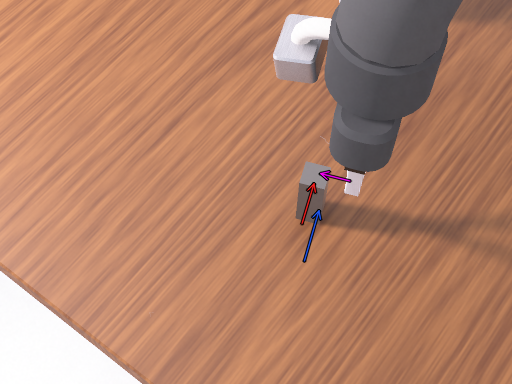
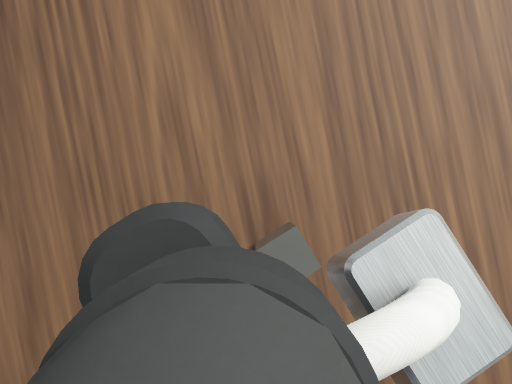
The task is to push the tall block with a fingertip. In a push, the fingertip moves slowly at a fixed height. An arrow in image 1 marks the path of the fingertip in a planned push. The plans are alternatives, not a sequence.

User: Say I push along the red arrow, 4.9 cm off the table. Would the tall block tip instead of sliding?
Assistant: Yes

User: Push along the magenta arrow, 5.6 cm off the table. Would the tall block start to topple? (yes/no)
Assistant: yes
